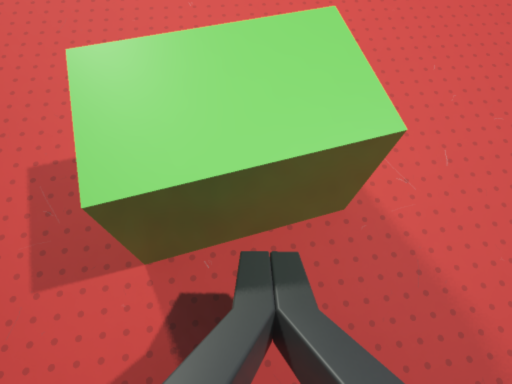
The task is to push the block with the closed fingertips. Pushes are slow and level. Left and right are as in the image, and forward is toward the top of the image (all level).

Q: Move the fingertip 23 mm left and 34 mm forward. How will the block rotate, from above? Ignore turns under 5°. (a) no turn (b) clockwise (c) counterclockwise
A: b

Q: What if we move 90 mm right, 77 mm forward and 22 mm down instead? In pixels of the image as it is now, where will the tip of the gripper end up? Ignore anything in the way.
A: (442, 125)

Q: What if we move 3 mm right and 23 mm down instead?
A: (270, 280)
